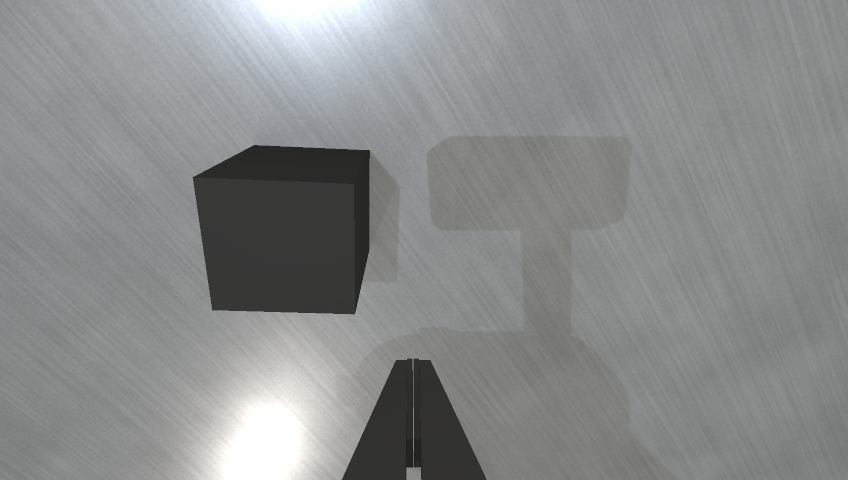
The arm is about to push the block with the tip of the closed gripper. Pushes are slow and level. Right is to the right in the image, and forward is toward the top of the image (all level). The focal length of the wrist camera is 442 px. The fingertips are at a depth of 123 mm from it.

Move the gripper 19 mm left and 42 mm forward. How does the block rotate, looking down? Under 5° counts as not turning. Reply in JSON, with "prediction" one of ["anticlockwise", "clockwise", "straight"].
{"prediction": "anticlockwise"}

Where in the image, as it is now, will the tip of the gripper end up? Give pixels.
(335, 231)

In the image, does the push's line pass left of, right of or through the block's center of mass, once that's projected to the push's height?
Right of it

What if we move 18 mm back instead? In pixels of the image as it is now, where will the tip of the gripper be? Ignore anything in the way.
(413, 421)

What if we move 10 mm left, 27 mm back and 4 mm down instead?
(382, 435)
